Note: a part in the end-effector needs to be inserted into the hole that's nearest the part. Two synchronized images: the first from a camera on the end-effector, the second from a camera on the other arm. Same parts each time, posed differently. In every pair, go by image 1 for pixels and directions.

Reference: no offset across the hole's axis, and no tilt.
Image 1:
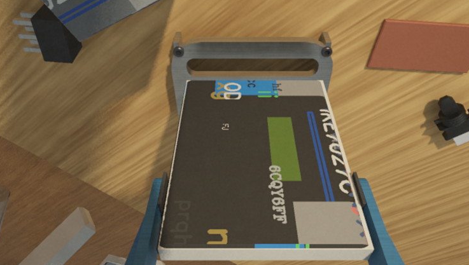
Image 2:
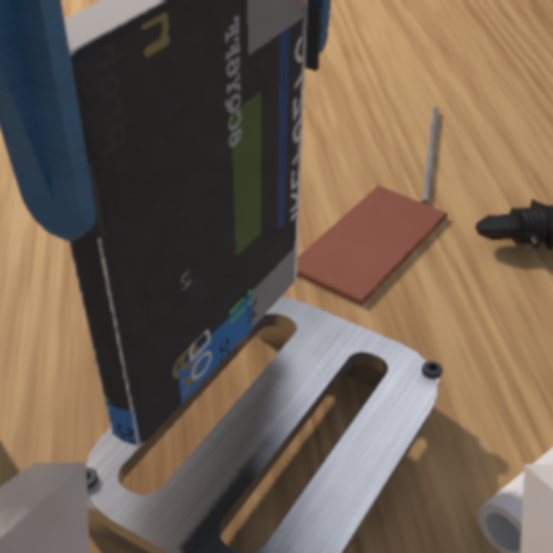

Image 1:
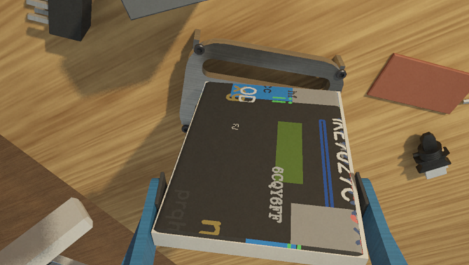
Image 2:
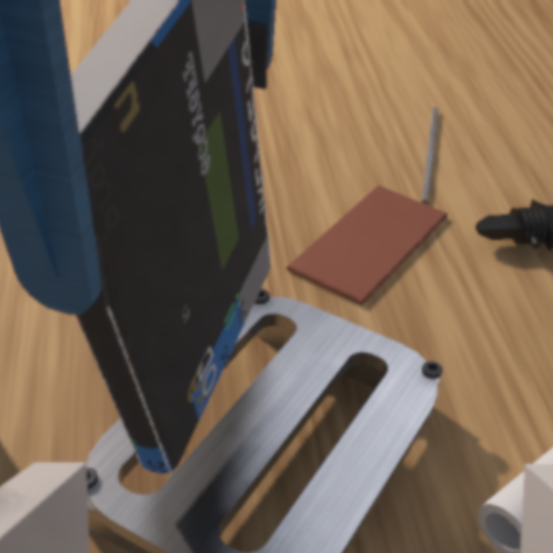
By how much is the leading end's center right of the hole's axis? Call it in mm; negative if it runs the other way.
0

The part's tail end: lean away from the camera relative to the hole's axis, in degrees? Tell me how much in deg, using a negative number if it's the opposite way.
-3

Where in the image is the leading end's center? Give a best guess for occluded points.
[270, 92]

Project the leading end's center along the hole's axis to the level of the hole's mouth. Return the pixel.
[267, 77]

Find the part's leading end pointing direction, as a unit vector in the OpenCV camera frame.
[0.13, -0.63, 0.76]

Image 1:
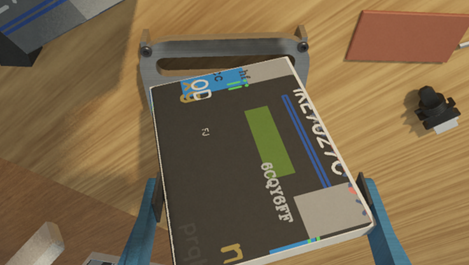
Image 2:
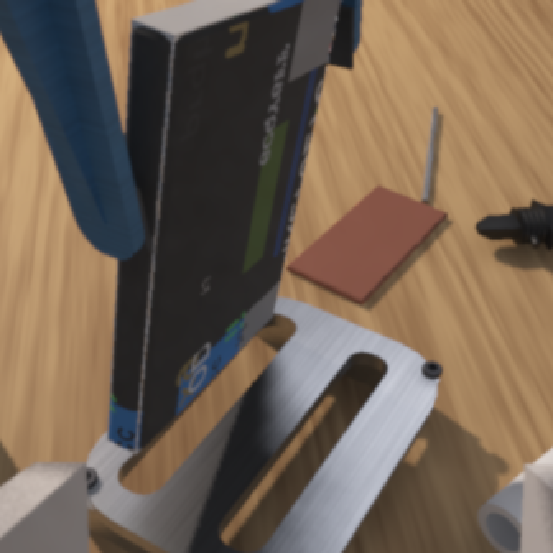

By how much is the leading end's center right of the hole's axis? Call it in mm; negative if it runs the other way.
-3

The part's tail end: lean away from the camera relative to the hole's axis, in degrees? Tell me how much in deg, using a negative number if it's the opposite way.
4

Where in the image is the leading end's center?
[219, 77]

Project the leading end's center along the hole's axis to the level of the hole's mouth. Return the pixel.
[219, 63]

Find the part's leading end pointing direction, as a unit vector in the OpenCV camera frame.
[-0.25, -0.75, 0.62]
